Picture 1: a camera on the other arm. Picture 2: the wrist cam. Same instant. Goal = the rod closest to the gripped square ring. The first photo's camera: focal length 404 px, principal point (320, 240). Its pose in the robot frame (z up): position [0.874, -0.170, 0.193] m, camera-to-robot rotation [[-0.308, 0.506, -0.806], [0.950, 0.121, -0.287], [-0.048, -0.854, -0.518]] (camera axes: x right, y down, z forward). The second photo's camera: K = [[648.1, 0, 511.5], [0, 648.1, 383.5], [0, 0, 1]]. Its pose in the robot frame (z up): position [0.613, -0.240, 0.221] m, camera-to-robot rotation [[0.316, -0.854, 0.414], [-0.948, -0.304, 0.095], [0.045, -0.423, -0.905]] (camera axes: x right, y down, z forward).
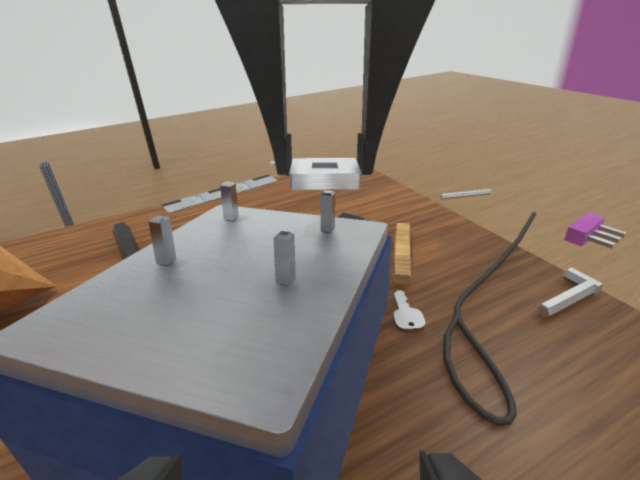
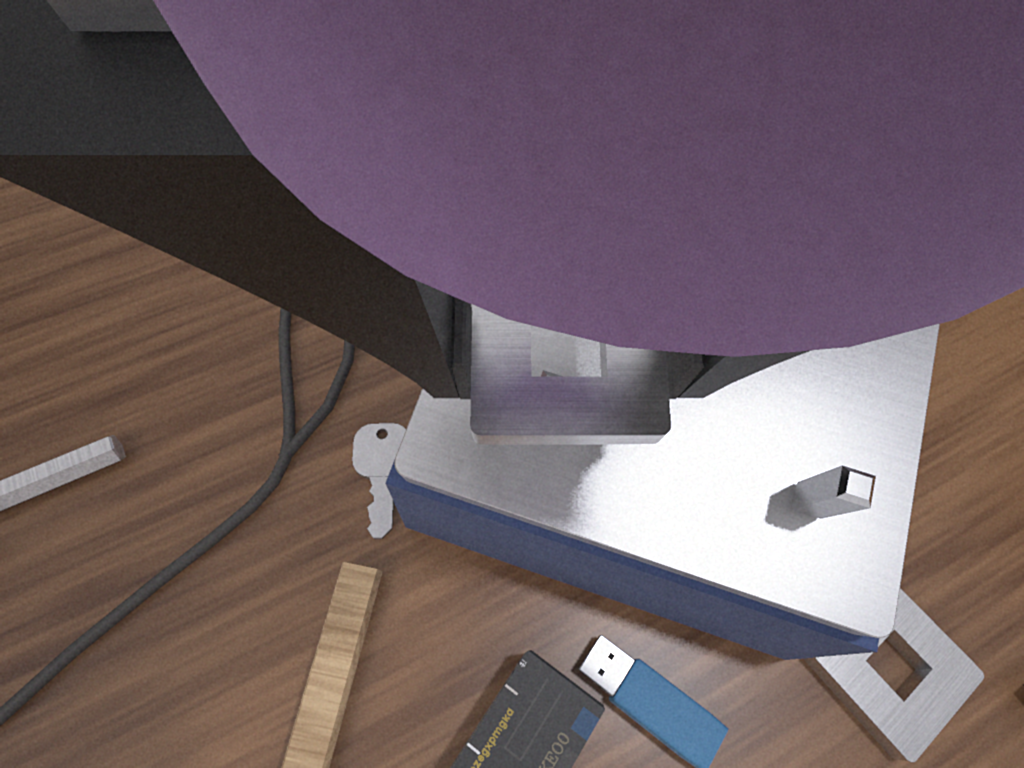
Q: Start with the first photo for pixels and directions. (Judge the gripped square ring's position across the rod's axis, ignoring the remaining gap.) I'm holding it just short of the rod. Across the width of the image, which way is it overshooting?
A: To the left.

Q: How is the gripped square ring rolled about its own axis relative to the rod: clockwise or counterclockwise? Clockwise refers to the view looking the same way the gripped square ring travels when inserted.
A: Counterclockwise

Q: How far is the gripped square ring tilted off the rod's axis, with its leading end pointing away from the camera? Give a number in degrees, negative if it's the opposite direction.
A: 0

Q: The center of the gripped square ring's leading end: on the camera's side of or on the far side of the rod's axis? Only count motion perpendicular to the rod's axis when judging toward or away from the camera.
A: Camera's side

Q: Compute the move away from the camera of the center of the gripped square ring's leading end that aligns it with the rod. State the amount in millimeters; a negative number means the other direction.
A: 4.4
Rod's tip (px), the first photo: (327, 191)
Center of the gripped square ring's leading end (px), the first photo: (324, 180)
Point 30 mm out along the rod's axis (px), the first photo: (328, 138)
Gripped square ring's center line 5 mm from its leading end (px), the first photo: (324, 171)
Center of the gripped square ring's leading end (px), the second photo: (565, 355)
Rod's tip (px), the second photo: (553, 387)
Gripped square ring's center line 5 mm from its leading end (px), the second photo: (567, 347)
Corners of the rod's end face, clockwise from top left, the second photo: (546, 375), (567, 381), (560, 400), (540, 394)
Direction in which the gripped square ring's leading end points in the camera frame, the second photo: [0.00, 0.30, 0.95]
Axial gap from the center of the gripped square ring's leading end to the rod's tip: 7.9 mm
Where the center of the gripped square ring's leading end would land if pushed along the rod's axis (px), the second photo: (562, 368)
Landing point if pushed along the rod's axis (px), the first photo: (324, 194)
